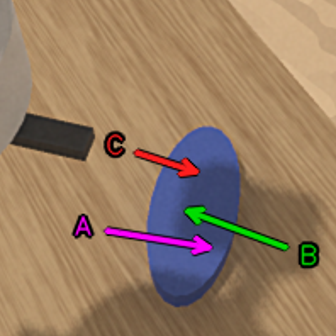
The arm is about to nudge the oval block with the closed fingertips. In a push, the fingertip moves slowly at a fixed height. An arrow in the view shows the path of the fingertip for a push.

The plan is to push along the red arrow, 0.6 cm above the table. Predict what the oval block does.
It slides, and turns clockwise by about 20° (seen from above).
